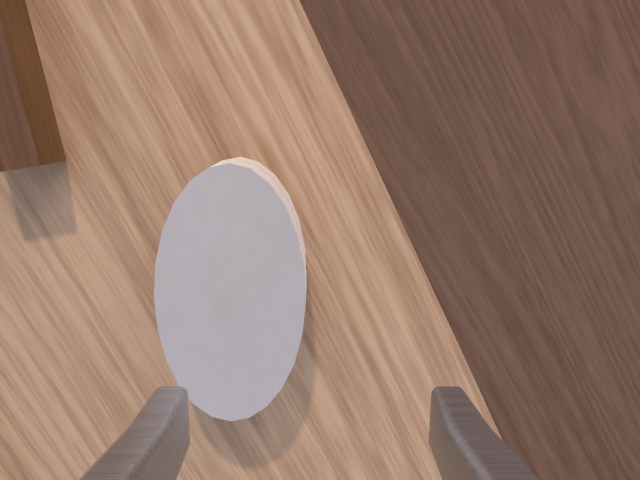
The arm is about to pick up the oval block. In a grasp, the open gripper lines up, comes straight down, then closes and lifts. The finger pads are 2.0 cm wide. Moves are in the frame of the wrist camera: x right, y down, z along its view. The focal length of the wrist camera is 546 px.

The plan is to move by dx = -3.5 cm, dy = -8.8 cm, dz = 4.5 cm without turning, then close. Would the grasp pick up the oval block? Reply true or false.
false
